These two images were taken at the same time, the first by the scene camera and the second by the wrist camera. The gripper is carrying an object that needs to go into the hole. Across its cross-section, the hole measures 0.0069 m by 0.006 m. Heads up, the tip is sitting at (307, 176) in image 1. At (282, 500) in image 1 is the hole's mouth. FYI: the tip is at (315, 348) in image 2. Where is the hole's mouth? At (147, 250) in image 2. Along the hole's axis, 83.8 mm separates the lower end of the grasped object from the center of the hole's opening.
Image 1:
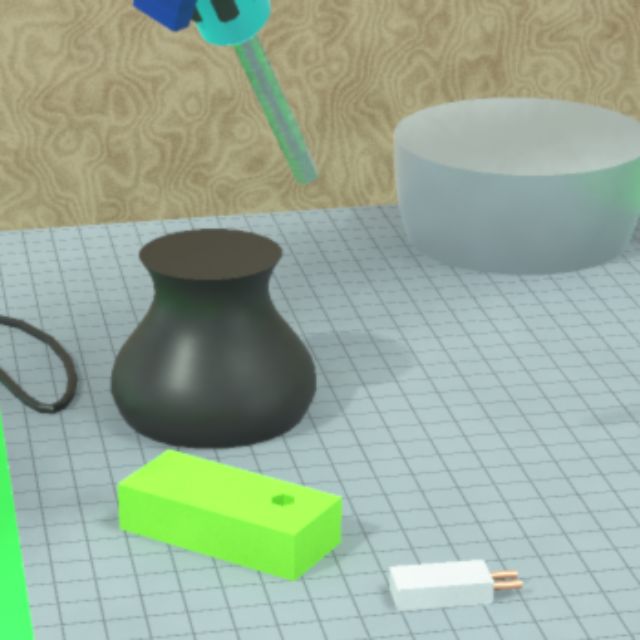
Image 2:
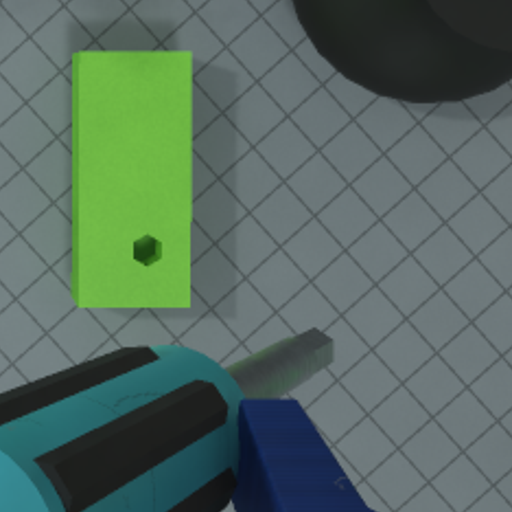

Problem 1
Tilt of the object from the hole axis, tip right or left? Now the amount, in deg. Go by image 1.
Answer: Right, 18°
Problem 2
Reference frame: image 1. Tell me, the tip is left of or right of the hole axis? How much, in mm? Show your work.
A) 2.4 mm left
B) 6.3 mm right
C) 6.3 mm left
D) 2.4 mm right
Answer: Tip at (307, 176), hole at (282, 500)
Gap along the axis ≈ 83.8 mm
Pushed straight in, it lands at (307, 488)
Its miss has a component of 24.4 px right
Scale that way ≈ 3.89 px/mm
Offset = 24.4 / 3.89 = 6.3 mm
Answer: B
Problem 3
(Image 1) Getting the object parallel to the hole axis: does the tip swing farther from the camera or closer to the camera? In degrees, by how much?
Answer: Closer, 28°
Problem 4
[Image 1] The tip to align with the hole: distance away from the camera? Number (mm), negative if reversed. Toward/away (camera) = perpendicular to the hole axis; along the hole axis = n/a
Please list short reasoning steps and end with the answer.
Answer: Image 1: tip at (307, 176), hole at (282, 500)
Image 2: tip at (315, 348), hole at (147, 250)
Let g be the gap along the axis, d the offset away from image 1's camera, and s the offset to the right in image 1
s ≈ 6.3 mm
In image 1 it looks 77.2 mm out along the axis: 0.89 g + 0.47 d = 77.2
In image 2 it looks -3.9 mm across the axis (down is positive): -0.94 d + 0.35 s = -3.9
Solving: g = 83.3 mm, d = 6.5 mm
Answer: -6.5
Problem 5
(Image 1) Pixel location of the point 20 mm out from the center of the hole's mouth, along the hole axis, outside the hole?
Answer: (282, 429)
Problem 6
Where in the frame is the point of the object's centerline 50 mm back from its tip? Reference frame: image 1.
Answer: (238, 24)
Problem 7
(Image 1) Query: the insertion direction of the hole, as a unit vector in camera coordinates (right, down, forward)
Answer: [0.01, 0.88, 0.48]
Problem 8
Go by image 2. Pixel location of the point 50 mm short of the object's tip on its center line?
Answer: (182, 423)
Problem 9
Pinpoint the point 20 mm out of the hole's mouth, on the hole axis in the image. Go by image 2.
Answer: (165, 264)
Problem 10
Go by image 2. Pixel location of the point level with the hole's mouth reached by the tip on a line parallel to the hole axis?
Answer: (188, 260)
